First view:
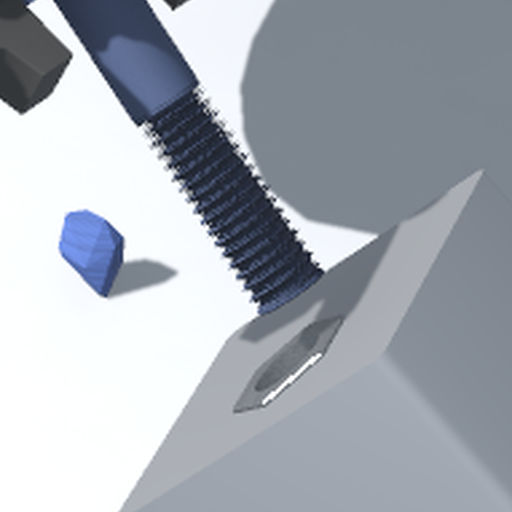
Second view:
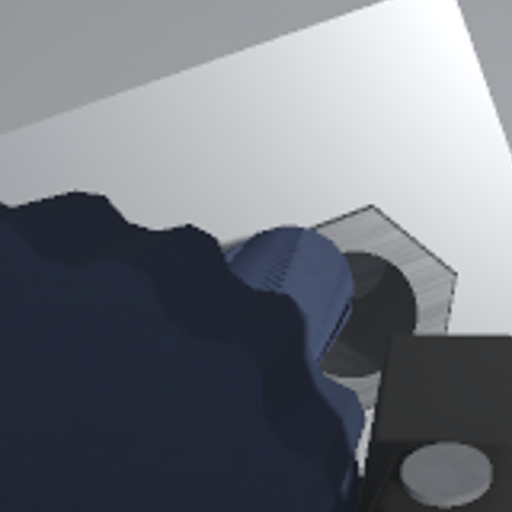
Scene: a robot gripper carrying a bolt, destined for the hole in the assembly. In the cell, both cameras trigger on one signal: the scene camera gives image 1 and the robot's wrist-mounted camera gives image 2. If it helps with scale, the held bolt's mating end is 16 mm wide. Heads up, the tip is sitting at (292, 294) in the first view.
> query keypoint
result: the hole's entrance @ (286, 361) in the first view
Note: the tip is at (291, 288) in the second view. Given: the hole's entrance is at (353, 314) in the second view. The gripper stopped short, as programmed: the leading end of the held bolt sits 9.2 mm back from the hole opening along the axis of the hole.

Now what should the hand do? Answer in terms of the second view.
Swing the bolt's tail end 10 deg to the right, pivoting on its tip. Shift the bolt 7.9 mm to the right and 5.4 mm toward the bottom of the picture. Then slide it straight in.
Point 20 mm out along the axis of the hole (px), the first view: (220, 286)
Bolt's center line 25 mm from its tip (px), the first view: (222, 187)
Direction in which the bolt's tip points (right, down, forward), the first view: [0.55, 0.83, -0.05]
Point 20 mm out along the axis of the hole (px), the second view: (361, 349)
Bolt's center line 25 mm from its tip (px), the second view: (245, 332)
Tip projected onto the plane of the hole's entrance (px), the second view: (291, 275)
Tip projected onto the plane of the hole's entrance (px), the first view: (323, 328)

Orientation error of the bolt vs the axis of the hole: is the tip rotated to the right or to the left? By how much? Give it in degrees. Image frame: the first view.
8 deg left

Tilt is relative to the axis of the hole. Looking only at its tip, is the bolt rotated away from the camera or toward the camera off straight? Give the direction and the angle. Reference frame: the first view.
Toward the camera, 6°

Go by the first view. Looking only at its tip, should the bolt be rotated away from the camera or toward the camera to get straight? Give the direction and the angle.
Away from the camera, 6°
